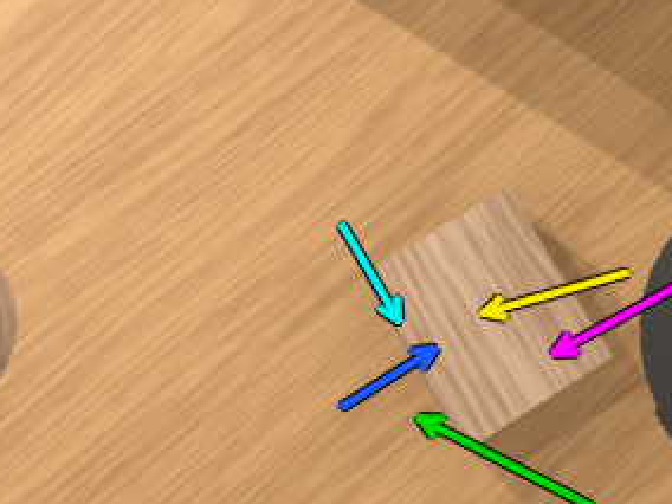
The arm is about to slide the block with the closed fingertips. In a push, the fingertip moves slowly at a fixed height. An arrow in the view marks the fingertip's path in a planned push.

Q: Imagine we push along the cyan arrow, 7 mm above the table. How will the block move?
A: It slides, and turns counterclockwise by about 30° (seen from above).
